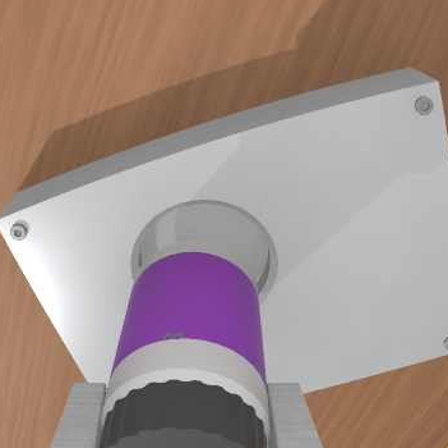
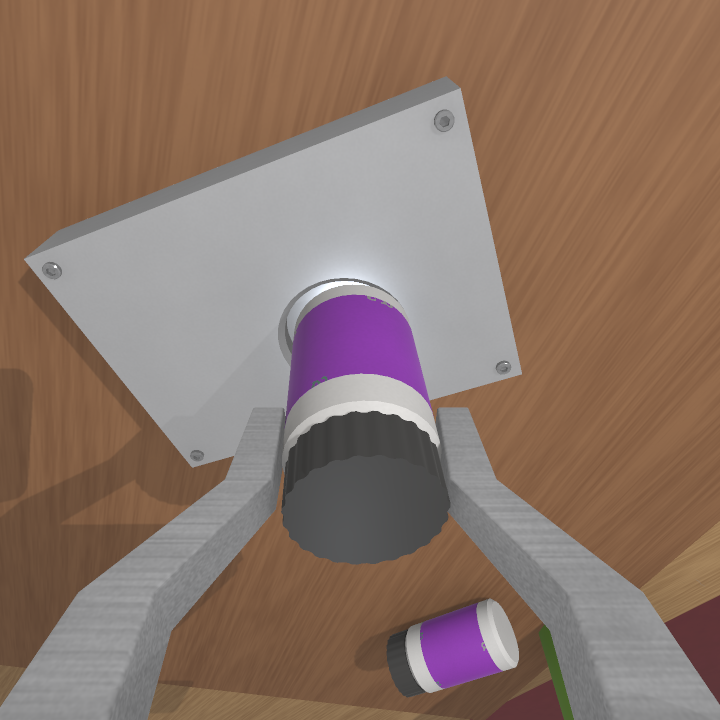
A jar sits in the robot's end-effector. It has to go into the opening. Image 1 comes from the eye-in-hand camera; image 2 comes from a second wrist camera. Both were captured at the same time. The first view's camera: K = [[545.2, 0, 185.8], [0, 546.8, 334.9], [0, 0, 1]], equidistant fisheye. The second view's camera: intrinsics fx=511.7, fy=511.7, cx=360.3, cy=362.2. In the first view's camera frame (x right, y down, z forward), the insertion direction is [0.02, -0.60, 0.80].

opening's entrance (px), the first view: [204, 268]
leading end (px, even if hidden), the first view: [195, 292]
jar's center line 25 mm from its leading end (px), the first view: [191, 348]
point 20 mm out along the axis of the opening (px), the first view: [204, 307]
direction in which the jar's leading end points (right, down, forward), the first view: [0.05, -0.60, 0.80]
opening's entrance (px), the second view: [344, 338]
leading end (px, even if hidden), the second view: [352, 333]
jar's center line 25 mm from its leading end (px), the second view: [356, 383]
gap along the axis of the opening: 0.0052 m
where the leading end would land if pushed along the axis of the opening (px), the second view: [352, 324]
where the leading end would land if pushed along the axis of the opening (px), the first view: [195, 283]

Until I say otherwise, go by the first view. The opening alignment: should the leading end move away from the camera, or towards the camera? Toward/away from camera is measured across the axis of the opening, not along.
towards

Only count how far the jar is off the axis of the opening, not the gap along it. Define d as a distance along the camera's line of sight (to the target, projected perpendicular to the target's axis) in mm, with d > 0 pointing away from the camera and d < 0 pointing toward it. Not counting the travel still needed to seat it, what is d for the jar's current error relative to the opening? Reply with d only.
5.0

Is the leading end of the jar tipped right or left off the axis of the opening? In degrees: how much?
2° right

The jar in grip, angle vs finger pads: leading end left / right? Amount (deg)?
3° right

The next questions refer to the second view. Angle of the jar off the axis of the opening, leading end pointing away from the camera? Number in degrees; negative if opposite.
0

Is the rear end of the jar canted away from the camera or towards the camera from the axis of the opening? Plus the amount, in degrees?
0°

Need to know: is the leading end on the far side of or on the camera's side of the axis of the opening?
camera's side

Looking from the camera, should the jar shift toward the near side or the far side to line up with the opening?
Far side
